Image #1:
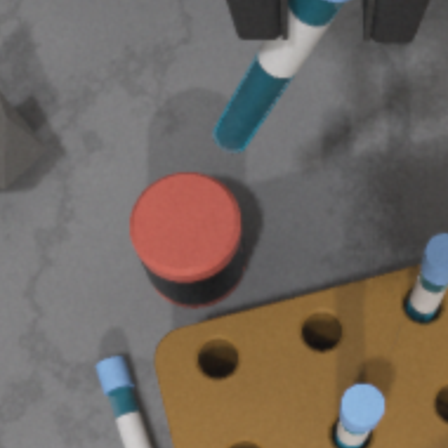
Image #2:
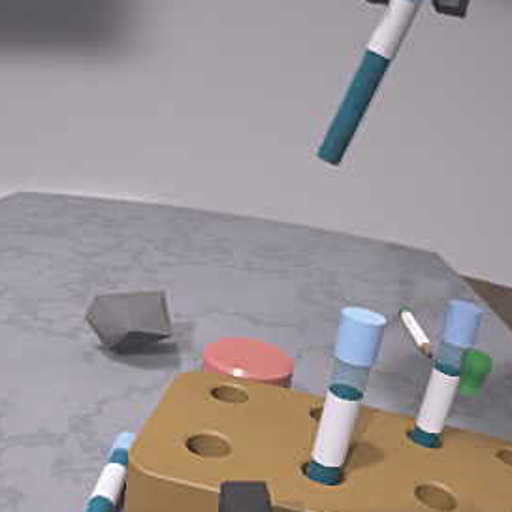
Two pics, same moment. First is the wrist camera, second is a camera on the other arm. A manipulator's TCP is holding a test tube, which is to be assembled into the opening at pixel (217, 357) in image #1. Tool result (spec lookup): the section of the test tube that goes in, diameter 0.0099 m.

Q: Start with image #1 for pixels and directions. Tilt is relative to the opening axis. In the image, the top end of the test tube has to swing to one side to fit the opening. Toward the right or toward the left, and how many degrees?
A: Toward the left, 17°
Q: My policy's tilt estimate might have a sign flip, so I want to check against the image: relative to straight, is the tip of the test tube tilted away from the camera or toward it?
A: The tip is tilted away from the camera.
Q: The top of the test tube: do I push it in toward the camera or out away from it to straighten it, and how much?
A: Out away from the camera, 7 degrees
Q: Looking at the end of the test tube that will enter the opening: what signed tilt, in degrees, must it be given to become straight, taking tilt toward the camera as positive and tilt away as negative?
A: 7°
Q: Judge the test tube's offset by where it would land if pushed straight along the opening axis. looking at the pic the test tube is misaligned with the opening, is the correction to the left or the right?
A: to the left
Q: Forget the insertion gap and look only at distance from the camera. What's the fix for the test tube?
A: Move it toward the camera.
